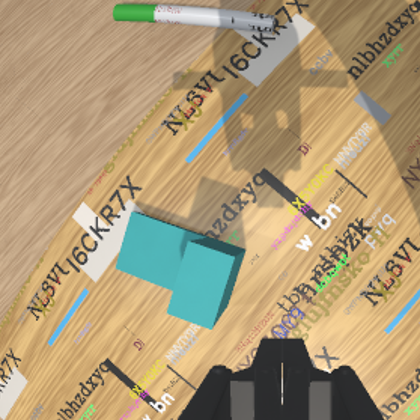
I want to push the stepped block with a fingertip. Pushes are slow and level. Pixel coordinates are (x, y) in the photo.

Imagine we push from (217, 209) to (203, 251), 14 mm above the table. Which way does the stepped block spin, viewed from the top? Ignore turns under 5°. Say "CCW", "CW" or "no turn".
no turn
